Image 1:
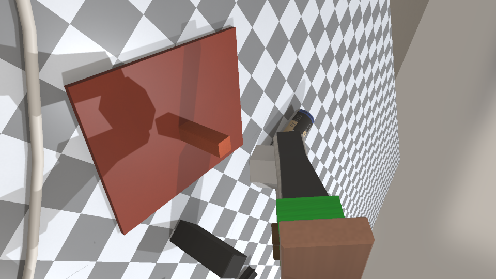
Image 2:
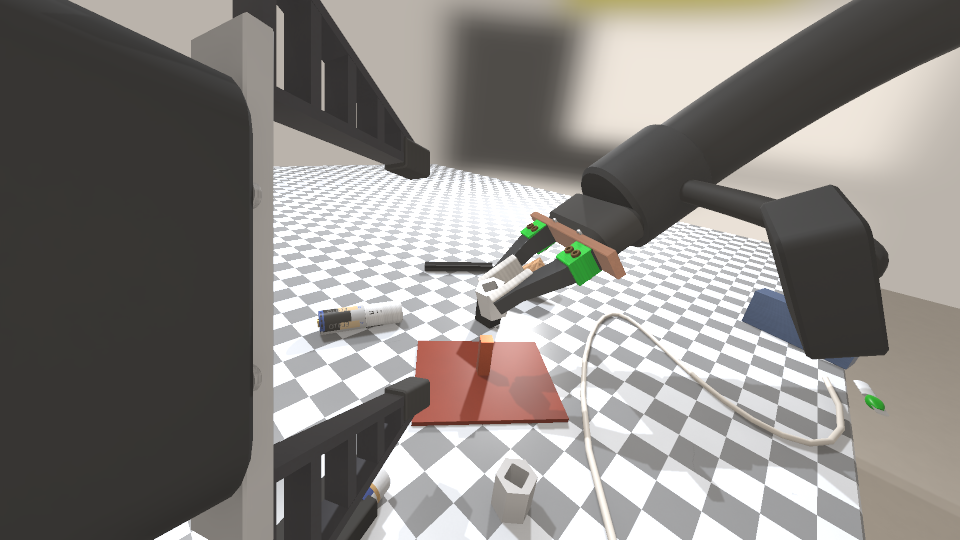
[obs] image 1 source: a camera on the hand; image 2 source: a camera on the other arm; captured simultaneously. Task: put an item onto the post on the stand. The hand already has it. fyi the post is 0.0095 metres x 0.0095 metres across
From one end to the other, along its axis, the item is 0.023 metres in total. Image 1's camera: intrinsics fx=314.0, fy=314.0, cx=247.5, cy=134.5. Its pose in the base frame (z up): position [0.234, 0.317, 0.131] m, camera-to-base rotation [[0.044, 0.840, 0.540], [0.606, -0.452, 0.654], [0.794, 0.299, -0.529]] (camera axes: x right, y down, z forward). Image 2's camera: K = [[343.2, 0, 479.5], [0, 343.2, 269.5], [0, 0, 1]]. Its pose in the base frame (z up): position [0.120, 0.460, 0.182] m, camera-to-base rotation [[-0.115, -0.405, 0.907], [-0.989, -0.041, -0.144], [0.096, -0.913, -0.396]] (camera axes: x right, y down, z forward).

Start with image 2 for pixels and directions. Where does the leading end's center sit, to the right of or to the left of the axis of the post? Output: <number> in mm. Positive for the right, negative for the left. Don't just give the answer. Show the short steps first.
Leading end at [495, 311], post at [486, 338]
Gap along the axis ≈ 23.7 mm
Pushed straight on, it lands at [491, 338]
Its miss has a component of 4.7 px to the right
Scale that way ≈ 1.34 px/mm
Offset = 4.7 / 1.34 = 3.5 mm
Final answer: 3.5
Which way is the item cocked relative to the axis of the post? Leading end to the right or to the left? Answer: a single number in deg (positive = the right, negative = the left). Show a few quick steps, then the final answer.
Leading end at [495, 311]
20 mm back along its center line: [490, 289]
If it were straight, that would be at [498, 286]
The difference has a component of 7.2 px to the left
At about 1.45 px/mm, that's 7.2 / 1.45 = 5.0 mm
Its tail end leans asin(5.0 / 20) = 14° that way, so its leading end points to the right
Final answer: 14
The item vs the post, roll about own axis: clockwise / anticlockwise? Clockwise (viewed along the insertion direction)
anticlockwise
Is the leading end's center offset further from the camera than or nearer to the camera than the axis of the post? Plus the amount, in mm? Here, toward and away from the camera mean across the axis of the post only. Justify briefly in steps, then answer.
Image 2: leading end at [495, 311], post at [486, 338]
Image 1: leading end at [256, 166], post at [224, 147]
Let g be the gap along the axis, d the offset away from image 2's camera, and s the offset to the right in image 2
s ≈ 3.5 mm
In image 2 it looks 20.0 mm out along the axis: 0.82 g + 0.57 d = 20.0
In image 1 it looks 2.6 mm across the axis (down is positive): 0.85 d + 0.52 s = 2.6
Solving: g = 23.8 mm, d = 0.9 mm
Final answer: 0.9 mm further
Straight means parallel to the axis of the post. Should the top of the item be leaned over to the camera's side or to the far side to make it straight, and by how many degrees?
To the far side, 13 degrees.
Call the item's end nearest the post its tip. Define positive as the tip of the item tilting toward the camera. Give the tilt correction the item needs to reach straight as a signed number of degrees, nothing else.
13
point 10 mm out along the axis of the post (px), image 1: [239, 153]
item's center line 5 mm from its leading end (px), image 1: [266, 166]
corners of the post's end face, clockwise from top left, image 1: [218, 143], [230, 135], [231, 150], [219, 158]
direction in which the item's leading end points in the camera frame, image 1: [-0.92, -0.02, 0.40]
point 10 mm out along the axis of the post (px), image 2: [488, 327]
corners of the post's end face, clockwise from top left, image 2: [479, 334], [492, 335], [493, 342], [481, 342]
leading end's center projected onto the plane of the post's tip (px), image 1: [220, 150]
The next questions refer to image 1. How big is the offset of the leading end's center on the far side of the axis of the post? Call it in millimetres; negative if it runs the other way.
-2.5
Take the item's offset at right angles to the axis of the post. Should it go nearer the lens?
No
